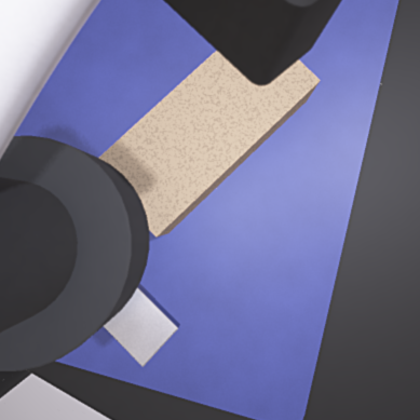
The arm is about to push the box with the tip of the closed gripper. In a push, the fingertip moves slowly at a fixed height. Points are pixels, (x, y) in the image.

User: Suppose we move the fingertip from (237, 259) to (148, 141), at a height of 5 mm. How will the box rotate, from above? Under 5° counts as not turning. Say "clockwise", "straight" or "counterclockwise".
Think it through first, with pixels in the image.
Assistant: In the image, it goes mostly up.
The center of mass is at (209, 130). Projected to the push's height, it's at (210, 135).
The push's line passes left of the center of mass.
Pushing up, left of the center of mass, turns it clockwise.
Answer: clockwise
